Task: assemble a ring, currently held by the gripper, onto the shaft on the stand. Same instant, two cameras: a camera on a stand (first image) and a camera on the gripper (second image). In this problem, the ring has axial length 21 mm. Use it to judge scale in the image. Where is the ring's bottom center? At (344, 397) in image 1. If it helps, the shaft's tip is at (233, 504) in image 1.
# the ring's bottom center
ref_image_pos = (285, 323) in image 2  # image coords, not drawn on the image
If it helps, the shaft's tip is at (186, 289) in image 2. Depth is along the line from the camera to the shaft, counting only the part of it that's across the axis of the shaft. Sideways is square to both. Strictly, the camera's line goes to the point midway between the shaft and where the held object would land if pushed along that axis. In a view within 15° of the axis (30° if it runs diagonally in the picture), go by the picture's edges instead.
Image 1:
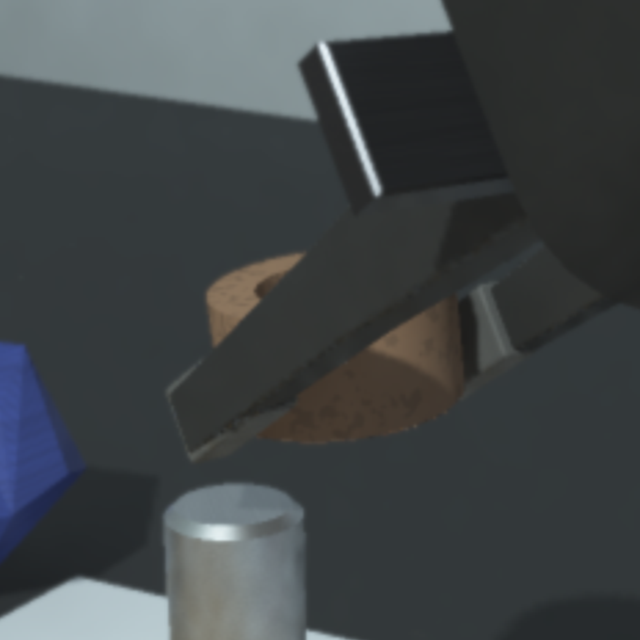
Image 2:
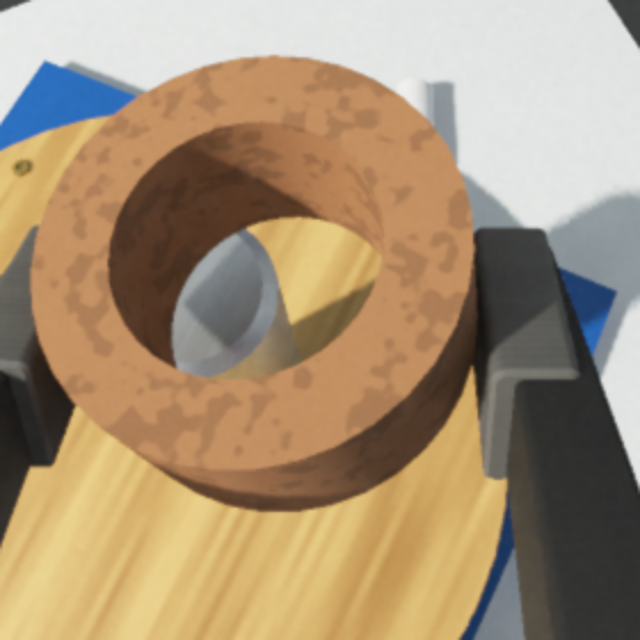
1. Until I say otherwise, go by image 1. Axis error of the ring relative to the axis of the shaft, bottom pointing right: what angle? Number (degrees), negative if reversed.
5
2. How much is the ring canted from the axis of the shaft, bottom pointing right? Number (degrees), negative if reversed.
5
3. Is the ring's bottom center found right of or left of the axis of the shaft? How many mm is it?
20 mm right
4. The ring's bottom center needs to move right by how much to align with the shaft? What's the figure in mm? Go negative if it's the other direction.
-20
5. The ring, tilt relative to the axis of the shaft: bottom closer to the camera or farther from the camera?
Farther
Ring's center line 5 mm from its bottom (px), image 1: (341, 371)
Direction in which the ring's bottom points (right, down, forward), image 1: [0.07, 0.92, 0.38]
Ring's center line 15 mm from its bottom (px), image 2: (256, 270)
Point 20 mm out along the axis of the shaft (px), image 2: (155, 228)
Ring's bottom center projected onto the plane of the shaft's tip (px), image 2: (300, 374)
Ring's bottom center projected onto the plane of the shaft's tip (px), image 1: (345, 503)
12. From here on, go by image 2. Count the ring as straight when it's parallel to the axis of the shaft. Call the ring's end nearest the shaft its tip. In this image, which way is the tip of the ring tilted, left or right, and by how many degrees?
Right, 5 degrees
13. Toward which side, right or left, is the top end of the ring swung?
left
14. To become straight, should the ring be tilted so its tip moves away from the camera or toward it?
It should be tilted so its tip moves away from the camera.
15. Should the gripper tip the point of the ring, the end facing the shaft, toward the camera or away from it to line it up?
Away from it
